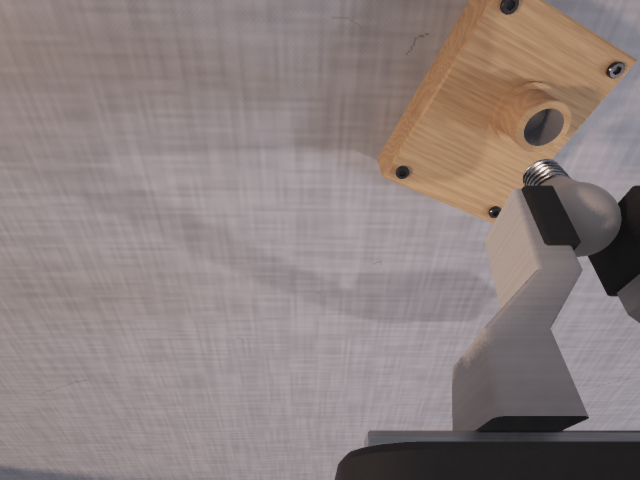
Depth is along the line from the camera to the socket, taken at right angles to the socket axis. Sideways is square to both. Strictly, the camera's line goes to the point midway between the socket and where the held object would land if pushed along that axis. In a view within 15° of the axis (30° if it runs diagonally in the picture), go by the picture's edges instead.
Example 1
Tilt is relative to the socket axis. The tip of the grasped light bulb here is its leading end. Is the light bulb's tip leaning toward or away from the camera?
It's leaning away from the camera.

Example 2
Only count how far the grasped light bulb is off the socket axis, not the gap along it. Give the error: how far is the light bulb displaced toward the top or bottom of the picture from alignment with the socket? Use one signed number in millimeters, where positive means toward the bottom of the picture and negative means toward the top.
+10.7 mm

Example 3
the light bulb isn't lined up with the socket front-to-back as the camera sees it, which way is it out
back, away from the camera

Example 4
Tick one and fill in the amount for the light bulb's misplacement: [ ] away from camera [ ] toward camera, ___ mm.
Away from camera, 7.6 mm

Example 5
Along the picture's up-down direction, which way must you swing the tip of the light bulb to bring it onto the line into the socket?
Downward

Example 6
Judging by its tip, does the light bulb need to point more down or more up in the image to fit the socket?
down
